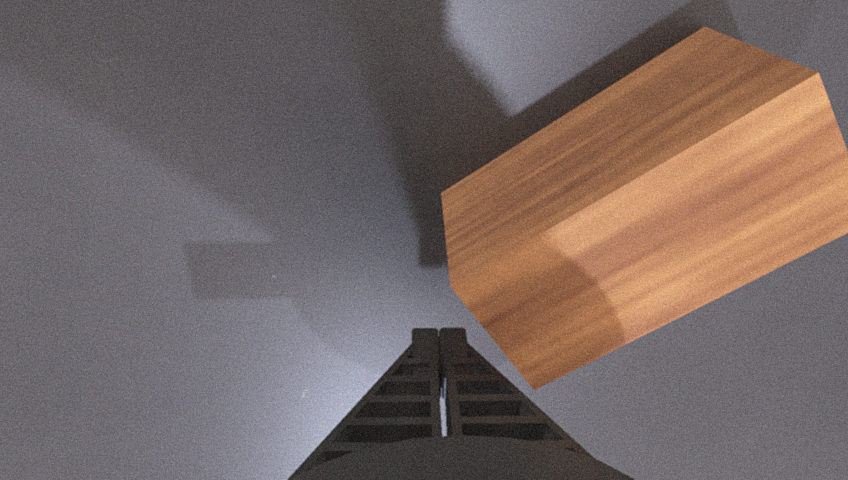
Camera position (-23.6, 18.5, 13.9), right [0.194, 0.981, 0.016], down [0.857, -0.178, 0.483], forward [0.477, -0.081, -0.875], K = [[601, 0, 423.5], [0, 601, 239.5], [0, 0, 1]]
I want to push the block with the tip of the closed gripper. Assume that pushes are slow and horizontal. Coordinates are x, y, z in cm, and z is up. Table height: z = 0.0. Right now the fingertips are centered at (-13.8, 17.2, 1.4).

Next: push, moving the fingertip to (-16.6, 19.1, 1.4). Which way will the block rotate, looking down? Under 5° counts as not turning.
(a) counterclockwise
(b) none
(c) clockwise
c

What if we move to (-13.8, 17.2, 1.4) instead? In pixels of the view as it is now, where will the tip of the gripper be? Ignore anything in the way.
(438, 339)

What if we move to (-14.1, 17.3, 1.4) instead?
(441, 327)
